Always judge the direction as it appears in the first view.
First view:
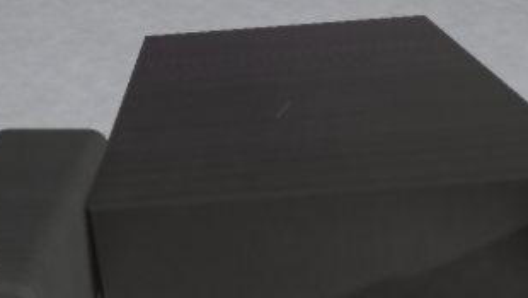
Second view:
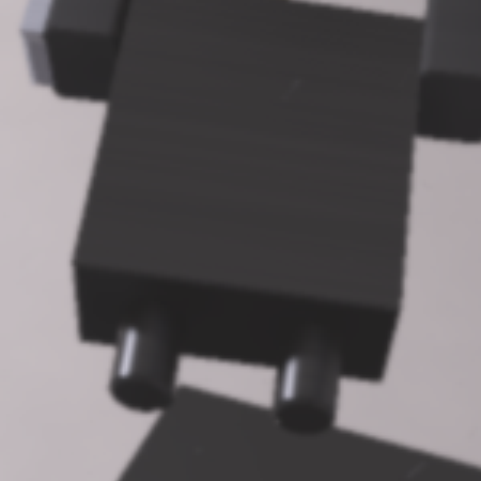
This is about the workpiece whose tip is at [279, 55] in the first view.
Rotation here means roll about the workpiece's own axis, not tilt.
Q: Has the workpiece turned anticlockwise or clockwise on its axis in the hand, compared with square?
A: anticlockwise

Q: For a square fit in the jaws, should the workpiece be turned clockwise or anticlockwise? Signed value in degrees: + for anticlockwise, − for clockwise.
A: -4
